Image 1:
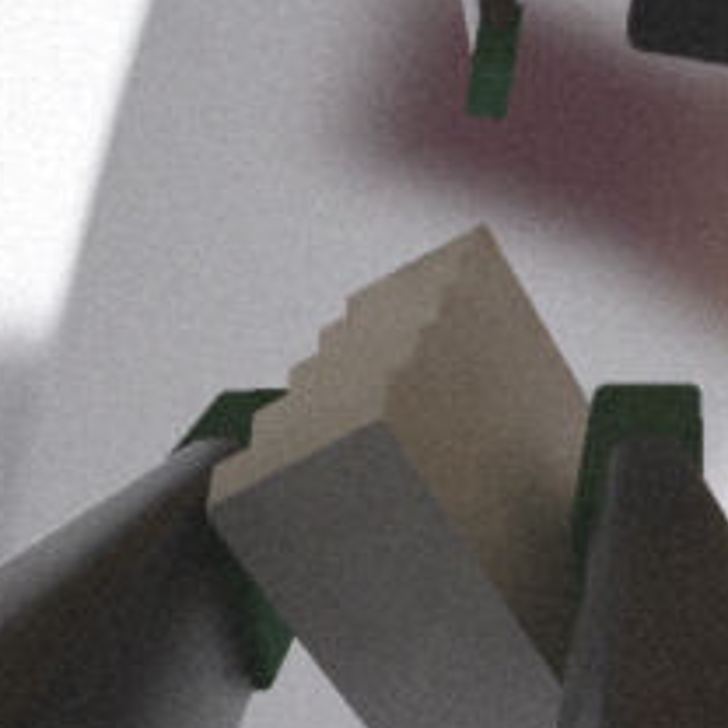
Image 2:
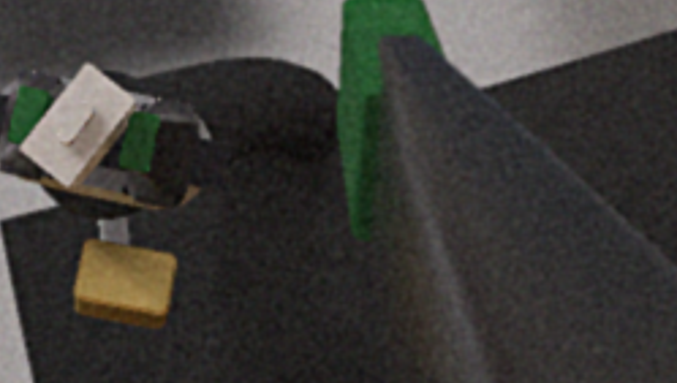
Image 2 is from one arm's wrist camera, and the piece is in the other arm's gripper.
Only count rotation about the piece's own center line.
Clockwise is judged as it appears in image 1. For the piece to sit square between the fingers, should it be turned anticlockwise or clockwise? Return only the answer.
Clockwise
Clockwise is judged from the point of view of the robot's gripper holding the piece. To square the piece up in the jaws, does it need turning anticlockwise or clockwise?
Clockwise
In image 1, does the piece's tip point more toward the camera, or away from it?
Away
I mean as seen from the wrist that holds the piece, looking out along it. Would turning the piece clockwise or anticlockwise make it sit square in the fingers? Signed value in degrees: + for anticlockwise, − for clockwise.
-26
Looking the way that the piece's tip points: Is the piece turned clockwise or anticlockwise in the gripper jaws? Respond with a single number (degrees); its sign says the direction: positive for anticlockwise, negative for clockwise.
26
